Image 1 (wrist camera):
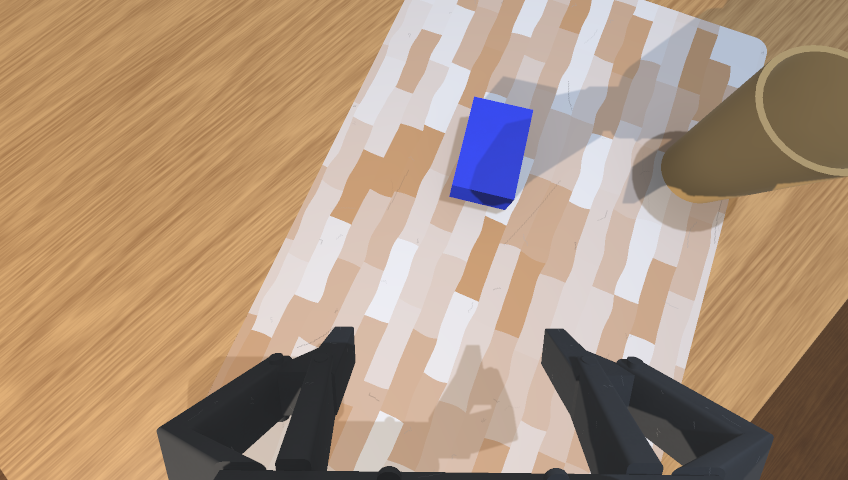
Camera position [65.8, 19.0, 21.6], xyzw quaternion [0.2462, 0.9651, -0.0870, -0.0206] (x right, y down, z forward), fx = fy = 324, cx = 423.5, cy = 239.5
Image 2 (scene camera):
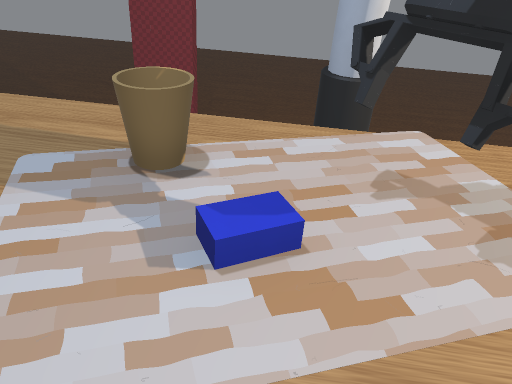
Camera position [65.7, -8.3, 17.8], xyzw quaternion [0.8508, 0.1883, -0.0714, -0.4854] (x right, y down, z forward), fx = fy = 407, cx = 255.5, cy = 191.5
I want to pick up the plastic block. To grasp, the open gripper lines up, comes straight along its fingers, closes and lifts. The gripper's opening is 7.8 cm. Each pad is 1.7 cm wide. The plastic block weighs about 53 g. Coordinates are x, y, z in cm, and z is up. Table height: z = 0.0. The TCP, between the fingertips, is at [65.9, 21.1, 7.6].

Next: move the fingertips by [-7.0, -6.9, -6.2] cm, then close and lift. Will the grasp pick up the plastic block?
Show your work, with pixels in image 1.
Open fingertips: [424, 182] and [543, 183]
Their height above the table: 1.4 cm
Way in: clear.
The fingers overlap it by 1.4 cm from their tips.
Width at the pads: 4.3 cm
Once gripped, the pads press on it about 5° from head-on.
Weight: about 53 g
Center of mass: [489, 154]
The pads can hold that.
Answer: Yes.

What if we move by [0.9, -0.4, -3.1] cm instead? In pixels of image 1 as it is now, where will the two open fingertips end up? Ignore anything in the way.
[348, 338] and [501, 340]

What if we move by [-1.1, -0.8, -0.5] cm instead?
[371, 314] and [550, 315]

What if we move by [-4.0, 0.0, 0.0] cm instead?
[439, 298] and [622, 299]

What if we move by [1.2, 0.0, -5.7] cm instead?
[357, 341] and [490, 342]
